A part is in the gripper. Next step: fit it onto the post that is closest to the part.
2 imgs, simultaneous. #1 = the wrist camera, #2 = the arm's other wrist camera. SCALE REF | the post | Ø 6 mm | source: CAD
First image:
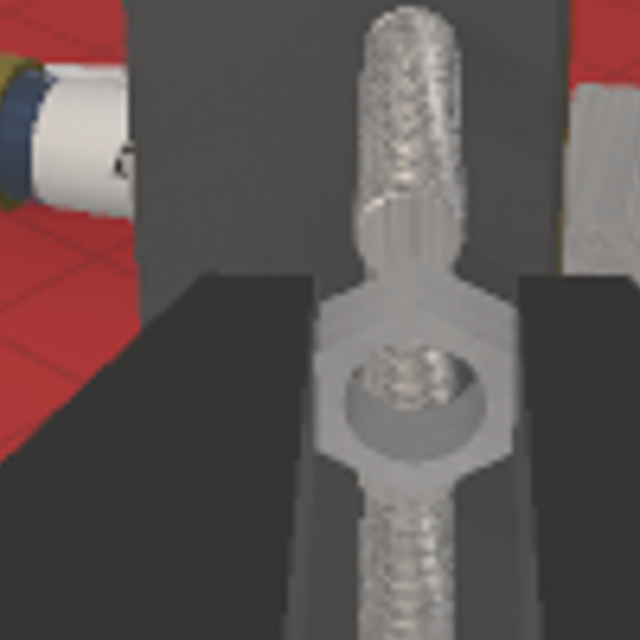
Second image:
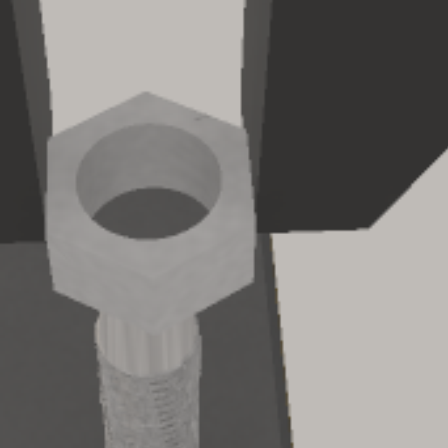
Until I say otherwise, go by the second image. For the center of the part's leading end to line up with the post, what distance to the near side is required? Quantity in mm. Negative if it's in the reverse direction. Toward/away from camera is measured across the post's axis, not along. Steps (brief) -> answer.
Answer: The second image: leading end at [152, 242], post at [147, 329]
The first image: leading end at [416, 350], post at [409, 238]
Let g be the gap along the axis, d the offset away from the second image's camera, and s the offset to the right in the second image
s ≈ 0.4 mm
In the second image it looks 4.2 mm out along the axis: 0.49 g + 0.87 d = 4.2
In the first image it looks 5.7 mm out along the axis: 0.51 g - 0.86 d - 0.01 s = 5.7
Solving: g = 9.9 mm, d = -0.8 mm
So: -0.8
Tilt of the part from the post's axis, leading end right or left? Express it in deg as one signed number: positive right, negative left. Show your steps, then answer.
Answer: Leading end at [152, 242]
10 mm back along its center line: [145, 111]
If it were straight, that would be at [147, 118]
The difference has a component of 2.3 px left
At about 22.63 px/mm, that's 2.3 / 22.63 = 0.1 mm
Its rear end leans asin(0.1 / 10) = 1° that way, so its leading end points right
So: 1
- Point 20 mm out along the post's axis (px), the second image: [137, 105]
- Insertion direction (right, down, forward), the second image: [0.01, 0.63, 0.77]
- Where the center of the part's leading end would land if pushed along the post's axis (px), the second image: [155, 340]
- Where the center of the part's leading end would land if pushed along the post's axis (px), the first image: [417, 250]
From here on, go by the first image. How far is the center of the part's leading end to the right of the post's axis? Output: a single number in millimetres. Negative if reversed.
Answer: 0.4
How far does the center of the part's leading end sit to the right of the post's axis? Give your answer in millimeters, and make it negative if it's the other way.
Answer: 0.4
